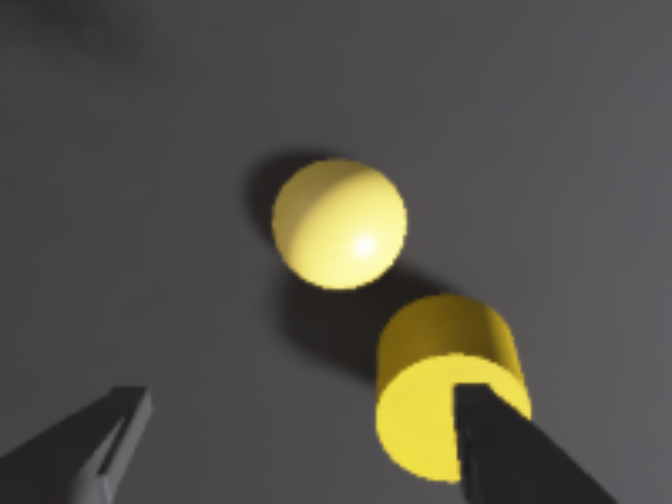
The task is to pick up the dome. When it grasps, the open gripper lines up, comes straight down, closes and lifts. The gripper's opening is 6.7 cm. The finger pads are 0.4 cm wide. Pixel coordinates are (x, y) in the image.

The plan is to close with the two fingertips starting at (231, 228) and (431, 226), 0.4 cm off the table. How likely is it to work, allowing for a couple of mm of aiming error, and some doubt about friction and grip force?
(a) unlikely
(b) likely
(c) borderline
b
